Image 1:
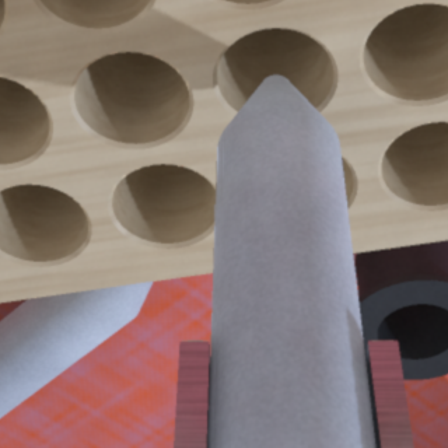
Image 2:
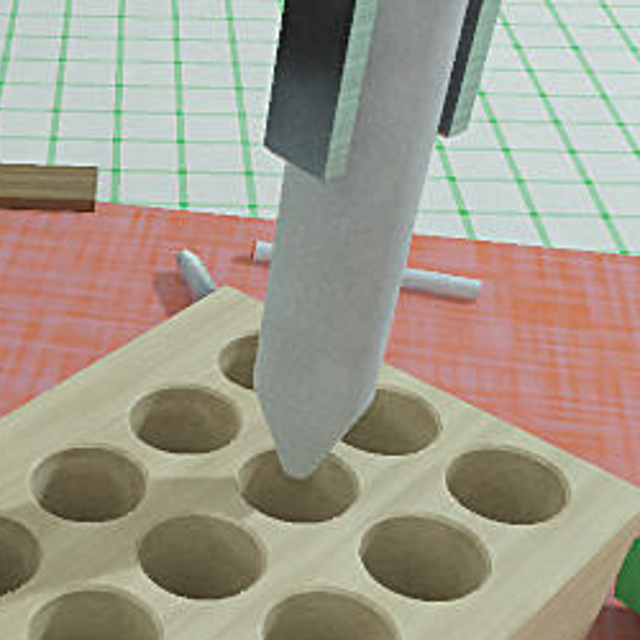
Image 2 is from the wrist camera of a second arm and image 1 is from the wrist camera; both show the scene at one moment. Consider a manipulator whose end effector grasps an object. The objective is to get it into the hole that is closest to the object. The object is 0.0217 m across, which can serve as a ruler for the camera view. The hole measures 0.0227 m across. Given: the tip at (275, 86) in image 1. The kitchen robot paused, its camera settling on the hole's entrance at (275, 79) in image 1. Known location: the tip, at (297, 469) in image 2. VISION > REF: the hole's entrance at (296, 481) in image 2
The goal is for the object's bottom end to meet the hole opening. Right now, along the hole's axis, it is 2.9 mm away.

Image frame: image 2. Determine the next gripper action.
It's lined up and straight, so guide it straight in.
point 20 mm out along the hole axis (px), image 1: (278, 146)
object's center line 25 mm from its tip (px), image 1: (279, 173)
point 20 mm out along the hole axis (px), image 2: (313, 397)
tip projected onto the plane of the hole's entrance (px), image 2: (295, 480)
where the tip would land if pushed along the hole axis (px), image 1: (275, 77)
